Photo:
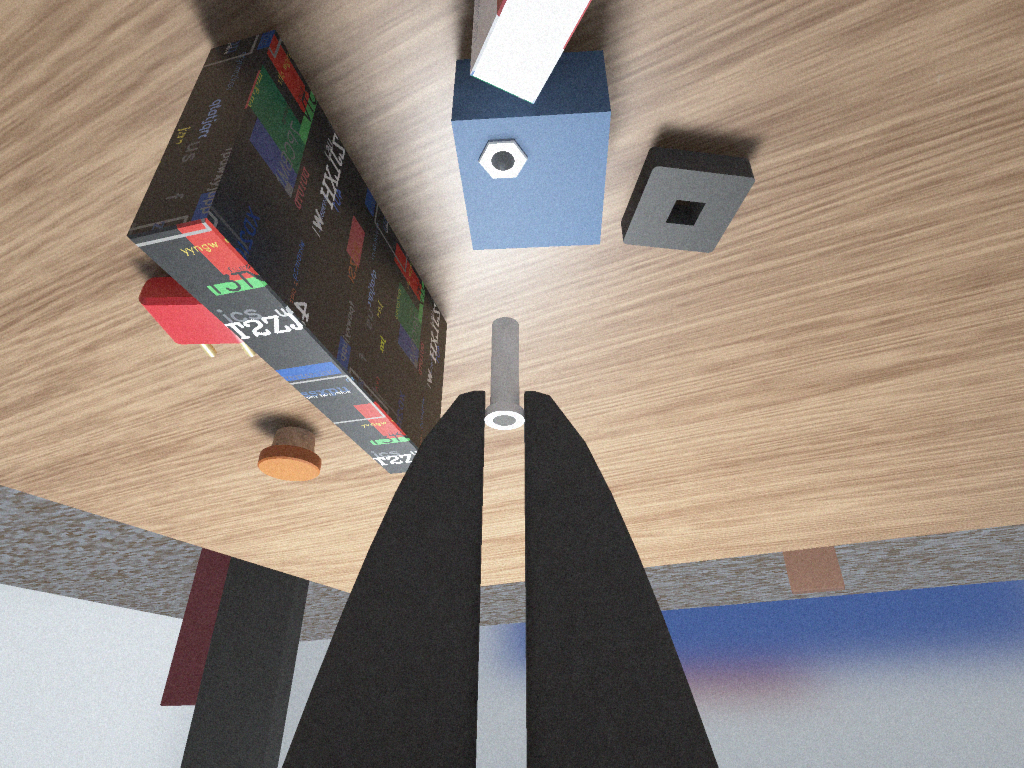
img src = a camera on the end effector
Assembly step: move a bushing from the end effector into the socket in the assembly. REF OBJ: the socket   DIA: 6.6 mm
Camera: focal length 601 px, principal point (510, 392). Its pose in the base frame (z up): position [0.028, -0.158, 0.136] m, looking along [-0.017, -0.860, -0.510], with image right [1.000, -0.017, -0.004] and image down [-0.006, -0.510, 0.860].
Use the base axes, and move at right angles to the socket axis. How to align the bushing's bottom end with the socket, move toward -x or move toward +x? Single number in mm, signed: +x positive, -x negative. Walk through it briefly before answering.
Move to the right ≈ -1.1 mm, along [1.00, -0.04, 0.00]
Move further from the camera ≈ 3.1 mm, along [-0.04, -1.00, 0.00]
x: -1.1 × 1.0 + 3.1 × -0.04 = -1.2 mm
Answer: -1.2

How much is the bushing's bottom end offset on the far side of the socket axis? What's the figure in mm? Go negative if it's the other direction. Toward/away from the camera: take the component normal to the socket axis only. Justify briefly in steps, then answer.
Leading end at (505, 325), socket at (502, 161)
Gap along the axis ≈ 59.2 mm
Pushed straight in, it lands at (507, 151)
Its miss has a component of 9.7 px nearer to the camera
Scale that way ≈ 3.08 px/mm
Offset = 9.7 / 3.08 = 3.1 mm
Answer: -3.1

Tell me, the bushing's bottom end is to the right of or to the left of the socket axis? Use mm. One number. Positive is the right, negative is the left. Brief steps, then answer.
Leading end at (505, 325), socket at (502, 161)
Gap along the axis ≈ 59.2 mm
Pushed straight in, it lands at (507, 151)
Its miss has a component of 4.1 px to the right
Scale that way ≈ 3.63 px/mm
Offset = 4.1 / 3.63 = 1.1 mm
Answer: 1.1

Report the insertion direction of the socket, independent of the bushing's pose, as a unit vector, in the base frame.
[0.00, 0.00, -1.00]

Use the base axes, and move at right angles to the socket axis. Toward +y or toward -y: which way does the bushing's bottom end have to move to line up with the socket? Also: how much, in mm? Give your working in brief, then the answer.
Move to the right ≈ -1.1 mm, along [1.00, -0.04, 0.00]
Move further from the camera ≈ 3.1 mm, along [-0.04, -1.00, 0.00]
y: -1.1 × -0.04 + 3.1 × -1.0 = -3.1 mm
Answer: -y, 3.1 mm

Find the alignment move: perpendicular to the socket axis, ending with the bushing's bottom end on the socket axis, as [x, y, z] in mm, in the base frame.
[-1.2, -3.1, 0.0]

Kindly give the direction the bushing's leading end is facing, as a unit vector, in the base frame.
[0.00, 0.00, -1.00]

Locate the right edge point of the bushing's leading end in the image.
(518, 325)

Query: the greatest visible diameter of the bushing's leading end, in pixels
27 px

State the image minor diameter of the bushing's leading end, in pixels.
16 px

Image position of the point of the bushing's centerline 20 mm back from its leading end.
(504, 403)

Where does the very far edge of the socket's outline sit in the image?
(502, 170)

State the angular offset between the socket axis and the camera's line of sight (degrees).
38°
